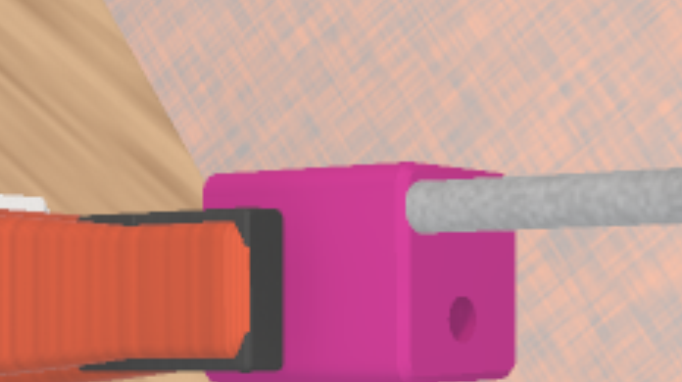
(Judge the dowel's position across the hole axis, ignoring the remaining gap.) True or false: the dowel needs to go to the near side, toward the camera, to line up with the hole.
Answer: False
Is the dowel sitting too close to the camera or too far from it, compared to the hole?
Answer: Too close
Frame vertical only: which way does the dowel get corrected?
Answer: Toward the bottom
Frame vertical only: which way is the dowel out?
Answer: Toward the top
